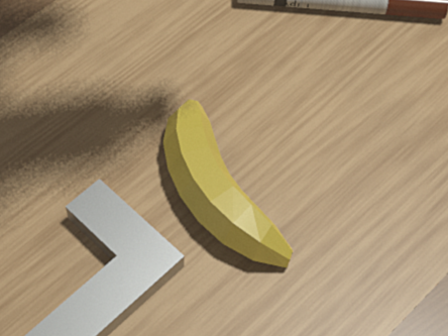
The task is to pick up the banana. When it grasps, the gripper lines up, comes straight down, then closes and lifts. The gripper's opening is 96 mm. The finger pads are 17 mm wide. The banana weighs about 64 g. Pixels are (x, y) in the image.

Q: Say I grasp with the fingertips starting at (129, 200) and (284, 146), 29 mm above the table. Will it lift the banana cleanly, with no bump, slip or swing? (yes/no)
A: no
